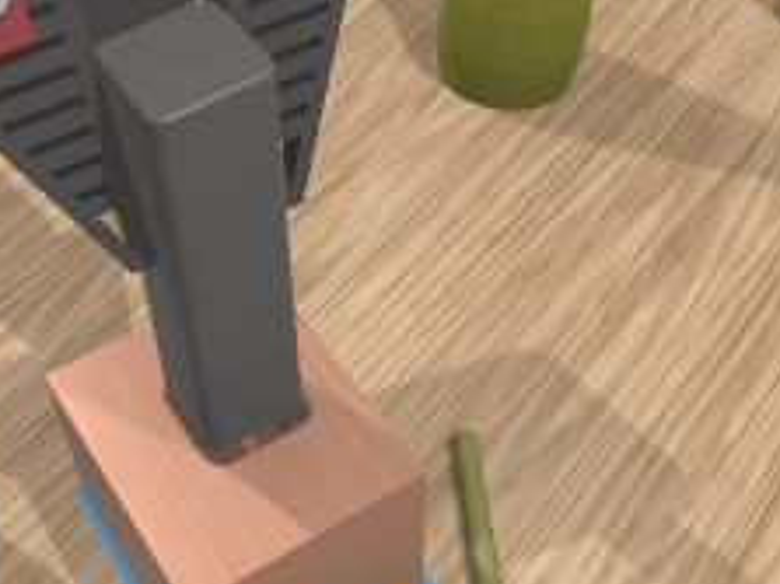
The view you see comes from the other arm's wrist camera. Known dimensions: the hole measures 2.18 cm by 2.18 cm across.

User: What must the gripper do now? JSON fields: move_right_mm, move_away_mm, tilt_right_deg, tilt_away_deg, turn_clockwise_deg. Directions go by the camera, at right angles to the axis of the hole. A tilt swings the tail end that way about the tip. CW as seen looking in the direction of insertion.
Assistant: {"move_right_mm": 0.5, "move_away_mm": 0.2, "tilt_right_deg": 0, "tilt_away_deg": 0, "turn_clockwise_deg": 0}
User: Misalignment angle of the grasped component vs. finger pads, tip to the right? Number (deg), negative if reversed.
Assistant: 0
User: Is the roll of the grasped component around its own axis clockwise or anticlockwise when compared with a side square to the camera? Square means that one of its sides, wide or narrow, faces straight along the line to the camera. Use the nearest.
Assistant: anticlockwise
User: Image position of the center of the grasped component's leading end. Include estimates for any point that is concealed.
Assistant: (233, 393)
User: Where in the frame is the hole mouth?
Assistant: (237, 400)
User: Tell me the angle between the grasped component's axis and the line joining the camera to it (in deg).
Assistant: 35
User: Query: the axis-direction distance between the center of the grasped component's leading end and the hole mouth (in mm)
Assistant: 2.7
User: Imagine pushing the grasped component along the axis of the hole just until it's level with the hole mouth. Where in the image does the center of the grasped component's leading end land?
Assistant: (234, 401)
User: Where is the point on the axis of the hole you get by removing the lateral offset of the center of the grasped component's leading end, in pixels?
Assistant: (235, 391)
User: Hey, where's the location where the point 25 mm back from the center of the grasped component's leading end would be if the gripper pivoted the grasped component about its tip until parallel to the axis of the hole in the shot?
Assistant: (220, 309)
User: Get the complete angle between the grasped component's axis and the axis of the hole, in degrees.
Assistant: 0
